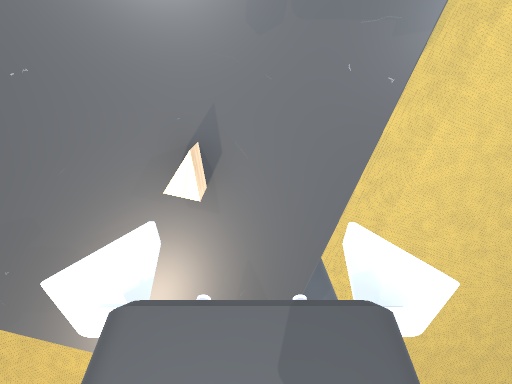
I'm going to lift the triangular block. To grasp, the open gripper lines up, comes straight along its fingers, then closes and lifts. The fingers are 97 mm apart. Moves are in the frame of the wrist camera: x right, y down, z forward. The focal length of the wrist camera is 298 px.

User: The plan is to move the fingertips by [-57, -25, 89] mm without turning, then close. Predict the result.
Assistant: It's held firmly, and lifts cleanly.

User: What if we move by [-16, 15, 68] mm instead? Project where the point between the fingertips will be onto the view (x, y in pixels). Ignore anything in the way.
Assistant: [231, 240]

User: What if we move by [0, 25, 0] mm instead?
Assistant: [252, 280]
